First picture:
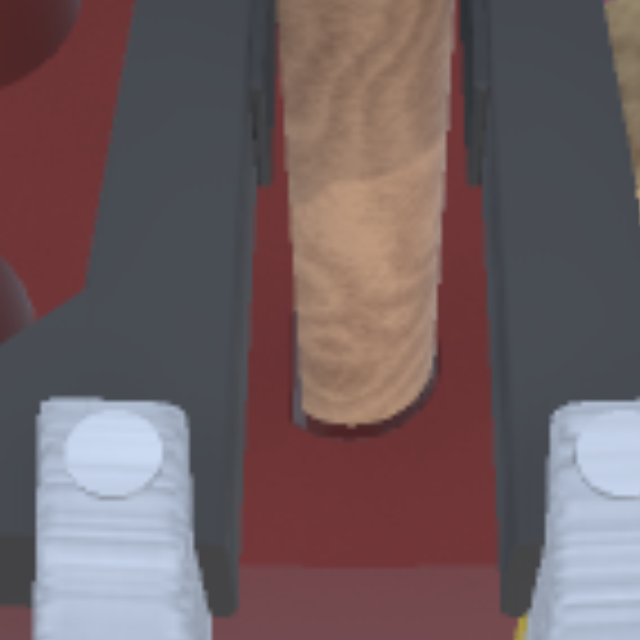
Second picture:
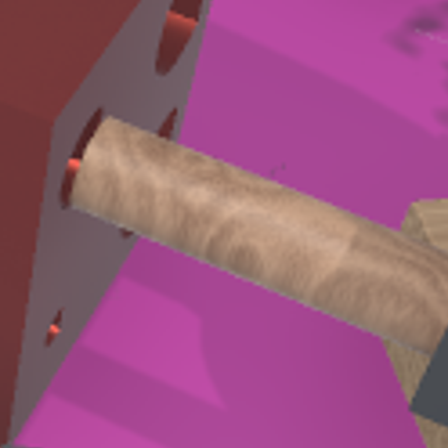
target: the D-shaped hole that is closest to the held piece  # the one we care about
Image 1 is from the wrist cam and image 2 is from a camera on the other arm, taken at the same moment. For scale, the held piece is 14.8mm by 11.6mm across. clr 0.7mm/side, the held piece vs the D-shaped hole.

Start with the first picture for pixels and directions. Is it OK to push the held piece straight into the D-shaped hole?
Yes. It's lined up and straight, so push it straight in.
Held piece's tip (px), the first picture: (351, 352)
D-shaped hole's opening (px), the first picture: (348, 358)
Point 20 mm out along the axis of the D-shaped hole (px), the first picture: (345, 245)
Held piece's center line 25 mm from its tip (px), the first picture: (349, 204)
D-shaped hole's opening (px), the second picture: (83, 158)
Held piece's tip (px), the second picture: (92, 161)
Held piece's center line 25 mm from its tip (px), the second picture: (248, 225)
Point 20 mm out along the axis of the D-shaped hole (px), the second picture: (206, 207)
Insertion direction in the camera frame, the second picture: [-0.87, -0.39, 0.31]
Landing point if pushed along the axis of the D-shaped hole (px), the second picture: (83, 158)
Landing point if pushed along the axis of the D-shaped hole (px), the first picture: (351, 360)
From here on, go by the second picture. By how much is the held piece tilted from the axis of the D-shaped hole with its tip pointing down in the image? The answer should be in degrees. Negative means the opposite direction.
-0.3
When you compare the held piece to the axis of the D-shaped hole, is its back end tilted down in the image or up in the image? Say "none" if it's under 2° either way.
none
